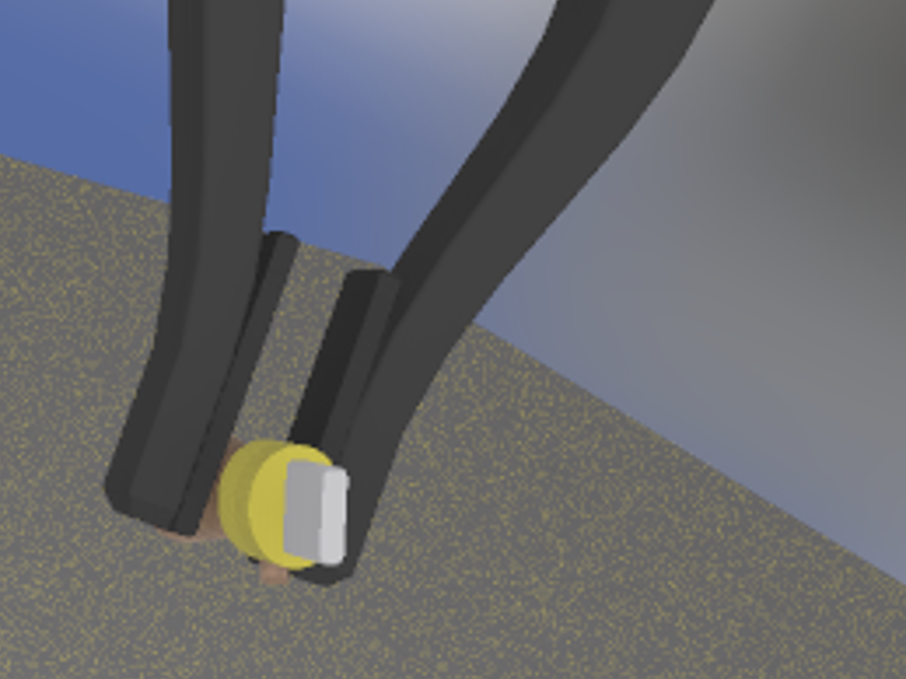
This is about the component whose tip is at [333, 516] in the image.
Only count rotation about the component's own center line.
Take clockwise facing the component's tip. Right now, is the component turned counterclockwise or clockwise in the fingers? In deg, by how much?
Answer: counterclockwise, 17°

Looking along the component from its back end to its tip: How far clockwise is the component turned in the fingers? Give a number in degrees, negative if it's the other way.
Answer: 17

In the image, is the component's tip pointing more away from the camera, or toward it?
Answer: toward

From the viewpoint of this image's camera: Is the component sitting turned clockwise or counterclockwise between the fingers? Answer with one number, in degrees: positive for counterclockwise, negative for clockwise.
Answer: 17
